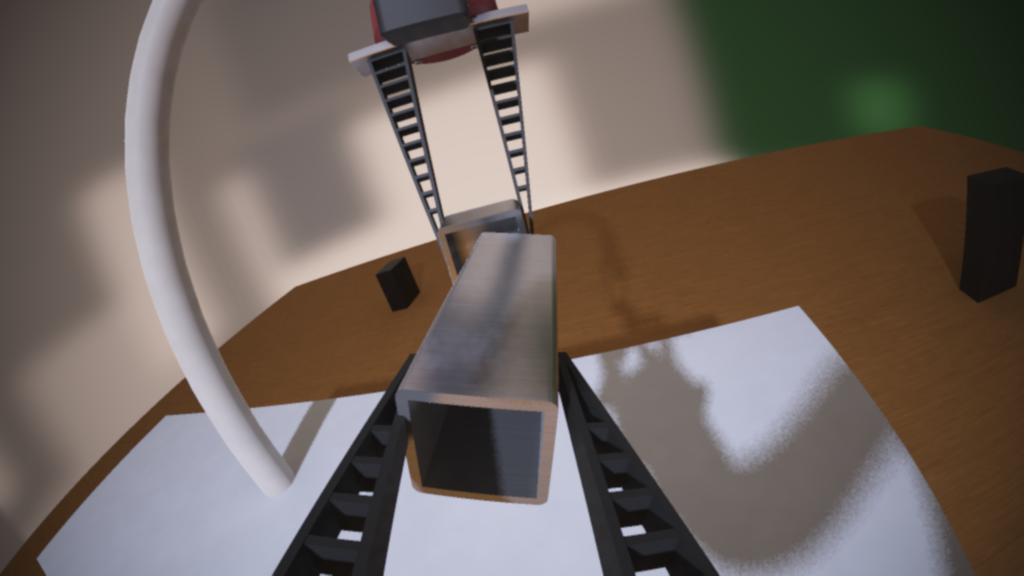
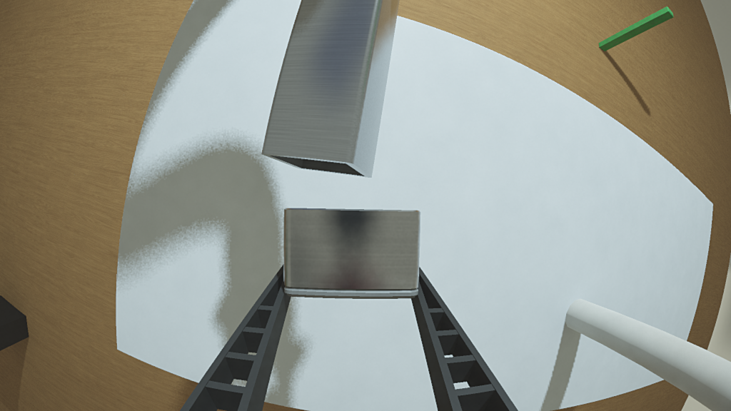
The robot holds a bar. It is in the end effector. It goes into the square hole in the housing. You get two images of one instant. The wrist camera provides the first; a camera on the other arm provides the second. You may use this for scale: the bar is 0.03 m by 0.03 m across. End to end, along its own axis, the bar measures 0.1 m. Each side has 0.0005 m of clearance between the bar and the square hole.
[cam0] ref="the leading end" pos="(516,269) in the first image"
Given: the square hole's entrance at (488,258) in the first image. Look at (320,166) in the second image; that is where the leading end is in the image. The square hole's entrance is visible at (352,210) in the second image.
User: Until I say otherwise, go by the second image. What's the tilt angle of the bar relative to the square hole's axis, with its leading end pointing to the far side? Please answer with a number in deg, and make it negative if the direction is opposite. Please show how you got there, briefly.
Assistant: Leading end at (320,166)
50 mm back along its center line: (346,36)
If it were straight, that would be at (327,37)
The difference has a component of 2.2 px to the near side
At about 1.42 px/mm, that's 2.2 / 1.42 = 1.5 mm
Its rear end leans asin(1.5 / 50) = 2° that way, so its leading end points to the far side
Answer: 2
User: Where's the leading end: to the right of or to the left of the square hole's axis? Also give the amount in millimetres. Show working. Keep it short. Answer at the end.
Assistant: Leading end at (320,166), square hole at (352,210)
Gap along the axis ≈ 14.4 mm
Pushed straight in, it lands at (319,209)
Its miss has a component of 33.2 px left
Scale that way ≈ 3.09 px/mm
Offset = 33.2 / 3.09 = 10.7 mm
Answer: 10.7 mm left
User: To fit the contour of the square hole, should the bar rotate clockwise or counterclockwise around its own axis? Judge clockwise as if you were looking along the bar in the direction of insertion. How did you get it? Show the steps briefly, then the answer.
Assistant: Across its leading end, its midline runs from (281,161) to (364,171)
Matched to the square hole, that would run from (277,160) to (365,173)
So it's rolled about 15° clockwise
Answer: Counterclockwise
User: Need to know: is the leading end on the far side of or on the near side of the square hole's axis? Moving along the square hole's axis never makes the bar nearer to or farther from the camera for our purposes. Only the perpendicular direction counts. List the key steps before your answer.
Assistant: The second image: leading end at (320,166), square hole at (352,210)
The first image: leading end at (516,269), square hole at (488,258)
Let g be the gap along the axis, d the offset away from the second image's camera, and s the offset to the right in the second image
s ≈ -10.7 mm
In the second image it looks 14.3 mm out along the axis: 1.0 g - 0.02 d = 14.3
In the first image it looks 4.4 mm out along the axis: 0.33 g + 0.9 d + 0.28 s = 4.4
Solving: g = 14.4 mm, d = 3.0 mm
Answer: Far side
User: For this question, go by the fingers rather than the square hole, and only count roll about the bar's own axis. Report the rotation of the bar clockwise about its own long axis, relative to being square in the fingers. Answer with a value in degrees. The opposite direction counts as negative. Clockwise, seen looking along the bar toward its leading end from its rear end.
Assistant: 0
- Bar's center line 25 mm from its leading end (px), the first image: (511,295)
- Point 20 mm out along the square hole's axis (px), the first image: (489,275)
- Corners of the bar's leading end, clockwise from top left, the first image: (479,232), (556,235), (552,305), (480,301)
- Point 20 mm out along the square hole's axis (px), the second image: (353,148)
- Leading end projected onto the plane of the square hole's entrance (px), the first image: (514,257)
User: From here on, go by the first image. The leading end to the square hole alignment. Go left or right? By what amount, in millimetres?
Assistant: 11.1 mm left
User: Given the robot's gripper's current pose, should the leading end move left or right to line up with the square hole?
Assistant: Left
